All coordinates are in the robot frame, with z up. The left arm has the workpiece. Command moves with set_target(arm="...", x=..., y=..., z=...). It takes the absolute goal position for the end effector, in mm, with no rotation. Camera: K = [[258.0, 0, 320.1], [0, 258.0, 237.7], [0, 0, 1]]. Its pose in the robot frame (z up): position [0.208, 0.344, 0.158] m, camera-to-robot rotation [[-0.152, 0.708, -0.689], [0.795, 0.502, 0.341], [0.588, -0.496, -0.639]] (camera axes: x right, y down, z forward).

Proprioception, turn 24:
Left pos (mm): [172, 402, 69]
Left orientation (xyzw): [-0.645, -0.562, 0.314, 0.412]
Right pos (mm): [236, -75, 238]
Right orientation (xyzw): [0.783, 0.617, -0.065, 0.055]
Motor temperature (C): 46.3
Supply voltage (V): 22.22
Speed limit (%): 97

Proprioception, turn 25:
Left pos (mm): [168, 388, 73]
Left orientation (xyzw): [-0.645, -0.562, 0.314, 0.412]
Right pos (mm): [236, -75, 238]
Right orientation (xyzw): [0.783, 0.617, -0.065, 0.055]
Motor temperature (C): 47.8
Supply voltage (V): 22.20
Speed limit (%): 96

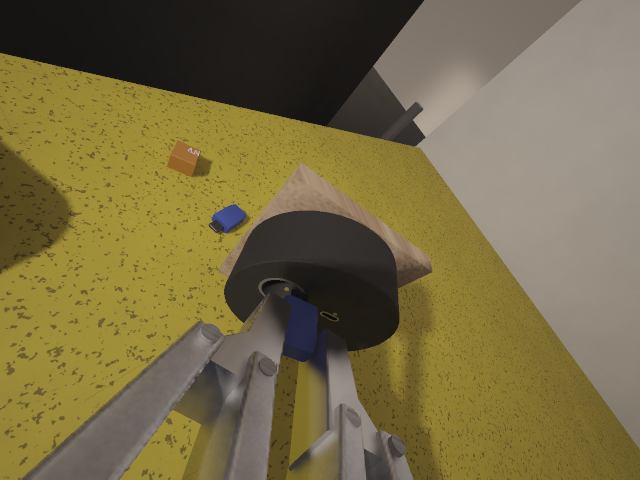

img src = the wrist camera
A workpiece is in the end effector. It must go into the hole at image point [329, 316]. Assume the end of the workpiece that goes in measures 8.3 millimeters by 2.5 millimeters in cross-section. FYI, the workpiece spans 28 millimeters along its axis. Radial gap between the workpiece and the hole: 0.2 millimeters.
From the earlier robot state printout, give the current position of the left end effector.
[168, 388, 73]
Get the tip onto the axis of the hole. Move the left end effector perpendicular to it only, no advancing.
set_target(arm="left", x=168, y=410, z=66)
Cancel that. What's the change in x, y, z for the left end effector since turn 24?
[-4, -14, 4]
